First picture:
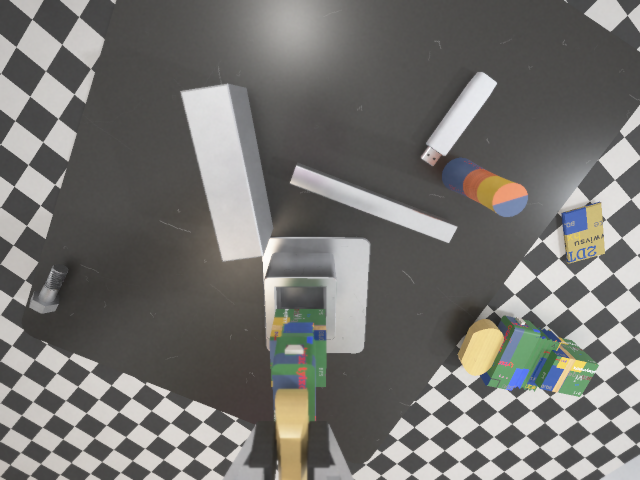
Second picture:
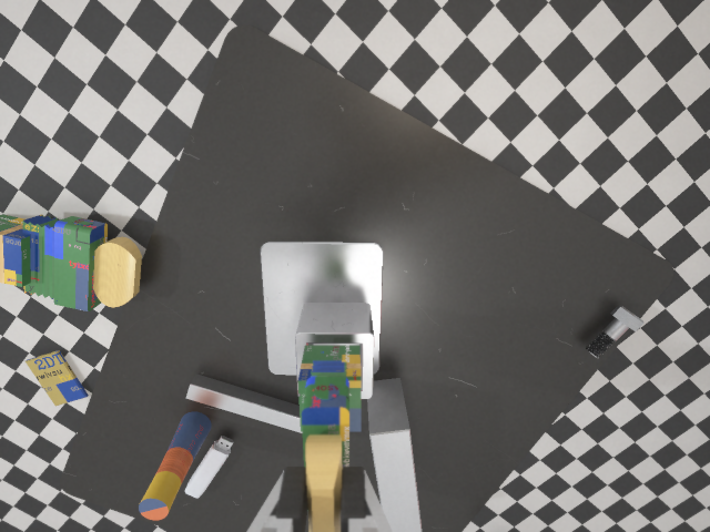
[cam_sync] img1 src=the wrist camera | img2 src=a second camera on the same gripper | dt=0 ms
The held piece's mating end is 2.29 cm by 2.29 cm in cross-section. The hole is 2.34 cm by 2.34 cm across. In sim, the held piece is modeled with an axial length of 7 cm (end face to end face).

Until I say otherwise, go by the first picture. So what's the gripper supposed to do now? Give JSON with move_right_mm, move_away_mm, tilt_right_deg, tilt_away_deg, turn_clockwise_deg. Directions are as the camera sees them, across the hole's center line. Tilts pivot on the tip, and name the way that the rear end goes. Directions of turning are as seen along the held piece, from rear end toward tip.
{"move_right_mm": -1.0, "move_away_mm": -5.4, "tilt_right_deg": 0, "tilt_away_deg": 0, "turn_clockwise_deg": 0}
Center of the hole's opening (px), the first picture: (300, 309)
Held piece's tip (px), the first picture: (301, 328)
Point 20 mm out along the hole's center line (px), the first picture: (298, 333)
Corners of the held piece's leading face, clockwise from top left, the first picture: (277, 308), (324, 308), (323, 348), (278, 348)
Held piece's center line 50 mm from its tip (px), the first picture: (294, 409)
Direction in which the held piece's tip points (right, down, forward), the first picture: [0.00, -0.33, 0.94]
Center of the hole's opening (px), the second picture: (334, 367)
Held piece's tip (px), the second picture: (332, 367)
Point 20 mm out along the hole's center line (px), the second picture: (333, 395)
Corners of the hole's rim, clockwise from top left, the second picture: (308, 344), (361, 344), (360, 389), (309, 389)
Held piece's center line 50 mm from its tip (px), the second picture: (326, 457)
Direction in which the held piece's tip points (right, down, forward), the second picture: [0.00, -0.33, 0.94]
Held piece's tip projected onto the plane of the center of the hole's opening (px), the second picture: (333, 356)
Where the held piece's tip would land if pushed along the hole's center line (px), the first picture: (301, 319)
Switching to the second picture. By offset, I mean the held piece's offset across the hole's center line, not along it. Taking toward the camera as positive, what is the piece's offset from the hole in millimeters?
5.5 mm
